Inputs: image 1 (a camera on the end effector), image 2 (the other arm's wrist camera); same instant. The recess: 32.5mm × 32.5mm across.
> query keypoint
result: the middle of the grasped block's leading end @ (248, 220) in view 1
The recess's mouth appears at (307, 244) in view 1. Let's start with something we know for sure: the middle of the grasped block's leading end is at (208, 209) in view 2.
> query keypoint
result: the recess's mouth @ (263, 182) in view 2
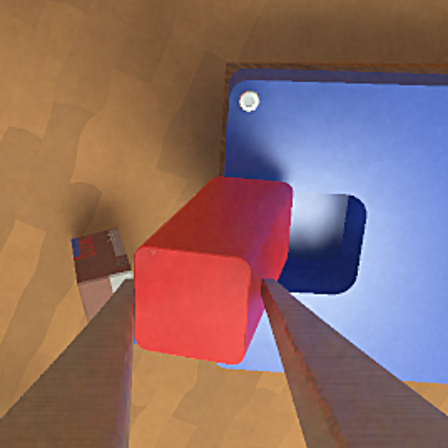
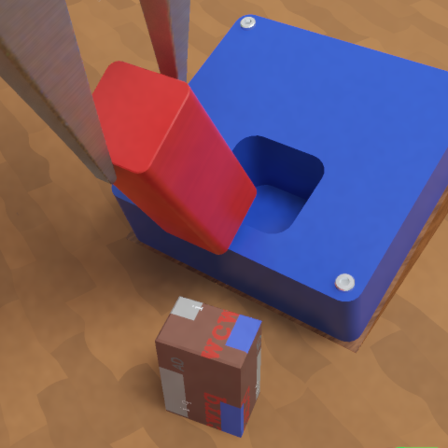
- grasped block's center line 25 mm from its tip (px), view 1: (229, 247)
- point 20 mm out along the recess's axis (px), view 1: (315, 270)
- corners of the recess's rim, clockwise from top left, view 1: (257, 190), (370, 195), (354, 296), (249, 290)
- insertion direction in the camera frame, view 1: [0.10, -0.41, 0.91]
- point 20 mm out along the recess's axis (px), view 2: (255, 144)
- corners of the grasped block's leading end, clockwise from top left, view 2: (194, 162), (260, 188), (223, 257), (159, 229)
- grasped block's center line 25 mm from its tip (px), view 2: (181, 177)
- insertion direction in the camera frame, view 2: [0.22, 0.48, 0.85]
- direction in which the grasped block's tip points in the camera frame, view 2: [0.35, 0.29, 0.89]
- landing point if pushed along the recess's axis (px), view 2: (211, 216)
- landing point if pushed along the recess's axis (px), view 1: (247, 215)
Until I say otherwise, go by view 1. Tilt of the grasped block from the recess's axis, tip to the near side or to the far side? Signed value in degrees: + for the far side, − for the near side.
4
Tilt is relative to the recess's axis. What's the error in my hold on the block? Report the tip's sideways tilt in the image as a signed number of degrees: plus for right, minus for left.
12°
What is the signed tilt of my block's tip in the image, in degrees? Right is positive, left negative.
12°
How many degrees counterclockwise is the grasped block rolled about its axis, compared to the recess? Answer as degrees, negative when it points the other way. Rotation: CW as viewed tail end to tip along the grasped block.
1
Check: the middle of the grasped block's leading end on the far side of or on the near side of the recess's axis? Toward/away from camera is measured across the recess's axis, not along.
near side
